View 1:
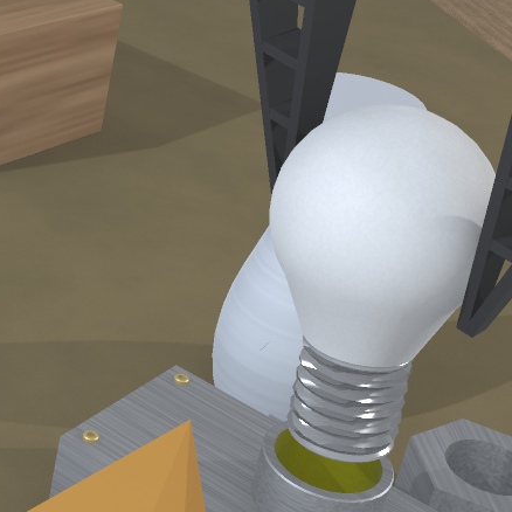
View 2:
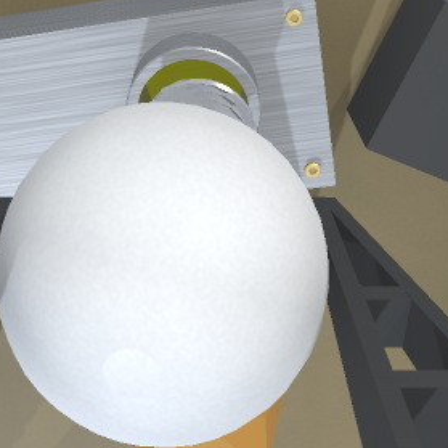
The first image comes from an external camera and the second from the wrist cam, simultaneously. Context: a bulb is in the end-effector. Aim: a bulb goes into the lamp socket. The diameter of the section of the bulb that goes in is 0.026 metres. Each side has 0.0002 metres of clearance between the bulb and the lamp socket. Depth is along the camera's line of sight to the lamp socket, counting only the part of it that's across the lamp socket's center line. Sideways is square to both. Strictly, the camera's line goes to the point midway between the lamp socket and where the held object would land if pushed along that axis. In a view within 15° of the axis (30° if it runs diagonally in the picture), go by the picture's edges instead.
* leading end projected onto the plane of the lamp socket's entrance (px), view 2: [200, 116]
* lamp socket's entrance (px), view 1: [328, 457]
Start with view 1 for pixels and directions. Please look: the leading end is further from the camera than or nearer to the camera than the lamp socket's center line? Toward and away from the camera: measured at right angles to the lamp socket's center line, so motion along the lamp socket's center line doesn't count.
nearer
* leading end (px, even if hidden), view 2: [200, 130]
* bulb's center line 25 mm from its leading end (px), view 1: [358, 342]
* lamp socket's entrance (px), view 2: [193, 112]
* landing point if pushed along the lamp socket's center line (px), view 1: [331, 462]
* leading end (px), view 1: [339, 435]
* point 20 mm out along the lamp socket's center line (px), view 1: [348, 390]
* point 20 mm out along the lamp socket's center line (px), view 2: [191, 147]
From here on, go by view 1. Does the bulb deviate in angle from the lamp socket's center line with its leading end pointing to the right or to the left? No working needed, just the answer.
right
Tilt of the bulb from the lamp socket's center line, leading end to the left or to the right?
right
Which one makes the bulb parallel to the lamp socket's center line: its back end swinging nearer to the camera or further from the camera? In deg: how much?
nearer, 3 degrees
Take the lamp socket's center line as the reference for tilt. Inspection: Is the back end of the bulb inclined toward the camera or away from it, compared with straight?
The back end is inclined 3° away from the camera.
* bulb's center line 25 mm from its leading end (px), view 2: [186, 177]
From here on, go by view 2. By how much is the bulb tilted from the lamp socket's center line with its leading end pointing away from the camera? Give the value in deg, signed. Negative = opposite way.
1
